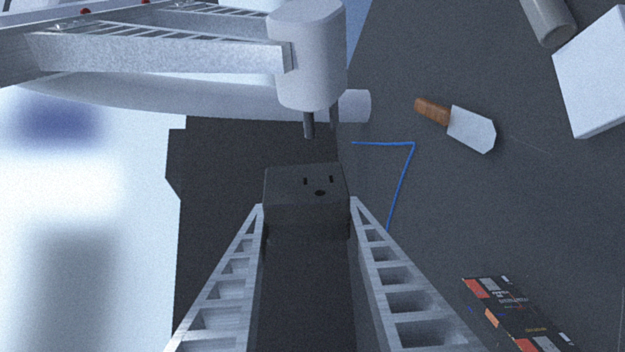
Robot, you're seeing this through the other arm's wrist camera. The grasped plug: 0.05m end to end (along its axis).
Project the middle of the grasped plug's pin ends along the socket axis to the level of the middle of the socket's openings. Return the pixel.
(319, 181)
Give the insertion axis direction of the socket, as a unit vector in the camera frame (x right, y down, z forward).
[0.05, 0.85, 0.53]
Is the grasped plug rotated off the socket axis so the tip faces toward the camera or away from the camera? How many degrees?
away, 8.7 degrees
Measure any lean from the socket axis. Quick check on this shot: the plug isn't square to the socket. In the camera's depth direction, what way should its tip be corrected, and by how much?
Toward the camera, 8.7°
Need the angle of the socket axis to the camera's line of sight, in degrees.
56.3 degrees
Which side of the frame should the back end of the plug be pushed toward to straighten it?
Right
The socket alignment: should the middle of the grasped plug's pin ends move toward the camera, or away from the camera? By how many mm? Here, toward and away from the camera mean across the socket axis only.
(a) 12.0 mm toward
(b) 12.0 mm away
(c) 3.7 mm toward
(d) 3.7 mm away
c
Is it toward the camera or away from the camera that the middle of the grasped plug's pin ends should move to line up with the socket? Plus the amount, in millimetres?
toward, 3.7 mm
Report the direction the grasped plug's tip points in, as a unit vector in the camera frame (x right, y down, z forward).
[0.08, 0.75, 0.65]
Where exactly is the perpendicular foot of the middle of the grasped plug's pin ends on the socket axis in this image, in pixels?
(316, 133)
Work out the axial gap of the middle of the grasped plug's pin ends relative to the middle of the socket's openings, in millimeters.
27.3 mm
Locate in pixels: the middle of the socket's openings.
(319, 185)
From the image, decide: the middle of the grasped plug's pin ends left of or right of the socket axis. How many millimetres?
right, 0.2 mm
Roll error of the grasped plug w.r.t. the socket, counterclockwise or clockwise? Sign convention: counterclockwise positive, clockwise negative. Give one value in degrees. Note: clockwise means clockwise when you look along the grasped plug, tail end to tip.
-31.7
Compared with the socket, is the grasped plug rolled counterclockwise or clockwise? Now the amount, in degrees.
clockwise, 31.7 degrees
